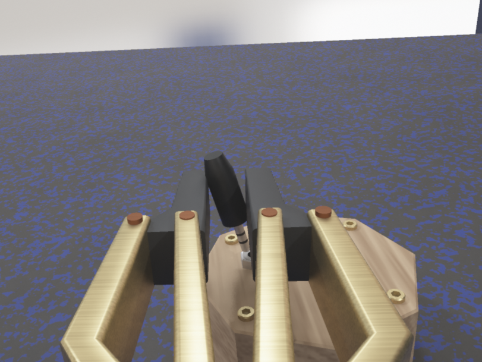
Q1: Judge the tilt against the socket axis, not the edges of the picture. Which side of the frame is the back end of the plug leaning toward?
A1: Left
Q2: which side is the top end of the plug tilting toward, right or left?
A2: left
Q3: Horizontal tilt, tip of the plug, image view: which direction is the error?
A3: Right
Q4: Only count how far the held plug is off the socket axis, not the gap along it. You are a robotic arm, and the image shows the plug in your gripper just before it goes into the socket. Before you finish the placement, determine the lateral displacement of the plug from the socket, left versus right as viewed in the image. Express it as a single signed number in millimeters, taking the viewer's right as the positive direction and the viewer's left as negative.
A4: -2.2 mm
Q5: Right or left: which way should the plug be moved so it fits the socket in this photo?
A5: right
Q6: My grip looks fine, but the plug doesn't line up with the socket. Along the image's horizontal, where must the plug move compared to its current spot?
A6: To the right of it.
